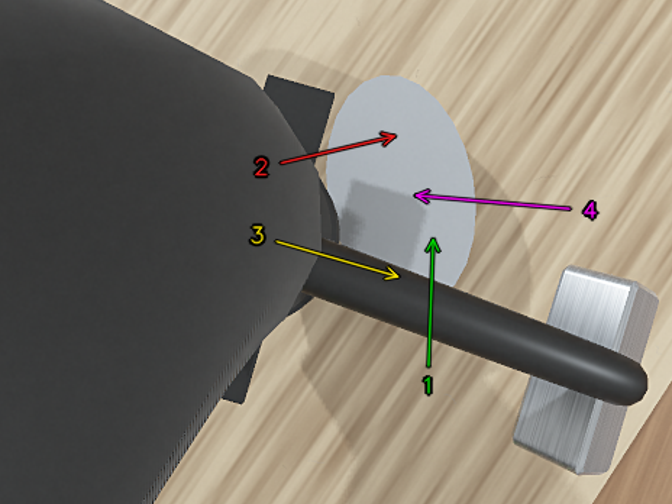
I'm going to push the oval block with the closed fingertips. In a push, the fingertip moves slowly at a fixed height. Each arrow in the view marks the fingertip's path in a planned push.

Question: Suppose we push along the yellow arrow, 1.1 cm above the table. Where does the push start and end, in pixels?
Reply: From [276, 241] to [397, 276]

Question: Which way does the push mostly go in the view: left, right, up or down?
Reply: right

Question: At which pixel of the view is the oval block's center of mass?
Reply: [399, 193]

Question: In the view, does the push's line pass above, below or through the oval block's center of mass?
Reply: Below it

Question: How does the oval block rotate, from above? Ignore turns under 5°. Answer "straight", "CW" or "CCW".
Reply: CCW
